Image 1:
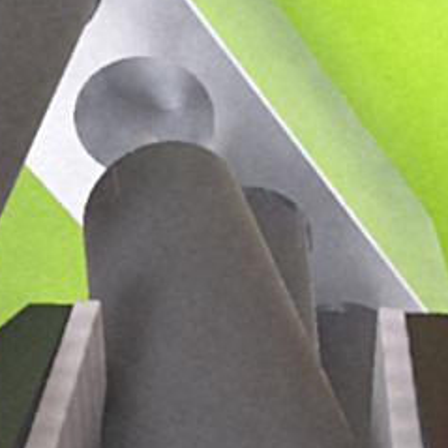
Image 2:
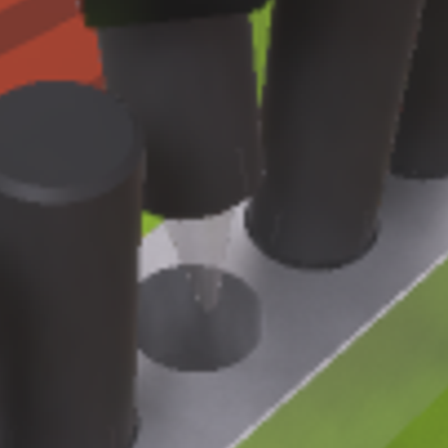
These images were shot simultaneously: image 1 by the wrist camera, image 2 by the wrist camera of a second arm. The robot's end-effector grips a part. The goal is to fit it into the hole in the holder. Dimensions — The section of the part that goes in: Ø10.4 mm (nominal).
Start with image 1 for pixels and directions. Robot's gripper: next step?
Swing the part's tail end 11.9 degrees to the left and 9.3 degrees further from the camera, pivoting on its tip. Then push it straight in.
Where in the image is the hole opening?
(144, 119)
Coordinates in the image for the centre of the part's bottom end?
(143, 138)
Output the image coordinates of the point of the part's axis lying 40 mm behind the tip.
(199, 348)
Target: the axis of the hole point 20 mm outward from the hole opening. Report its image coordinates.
(121, 218)
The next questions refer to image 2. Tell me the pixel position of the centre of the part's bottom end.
(209, 305)
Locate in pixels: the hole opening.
(194, 317)
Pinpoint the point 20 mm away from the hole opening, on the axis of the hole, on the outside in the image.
(203, 201)
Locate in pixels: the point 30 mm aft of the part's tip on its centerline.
(181, 90)
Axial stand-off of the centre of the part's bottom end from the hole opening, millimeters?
2 mm
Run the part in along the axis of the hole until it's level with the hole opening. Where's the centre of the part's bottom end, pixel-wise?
(208, 314)
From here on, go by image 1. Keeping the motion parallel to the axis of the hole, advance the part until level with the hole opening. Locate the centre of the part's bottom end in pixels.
(145, 131)
